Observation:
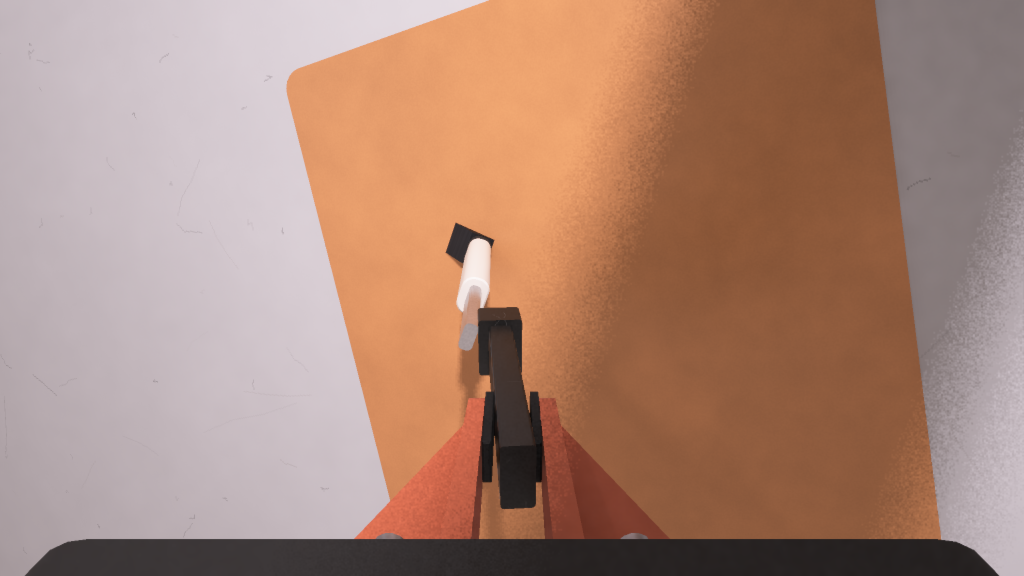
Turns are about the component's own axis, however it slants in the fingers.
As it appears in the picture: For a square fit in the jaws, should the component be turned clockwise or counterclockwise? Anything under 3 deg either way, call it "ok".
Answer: ok

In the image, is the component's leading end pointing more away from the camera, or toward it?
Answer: away
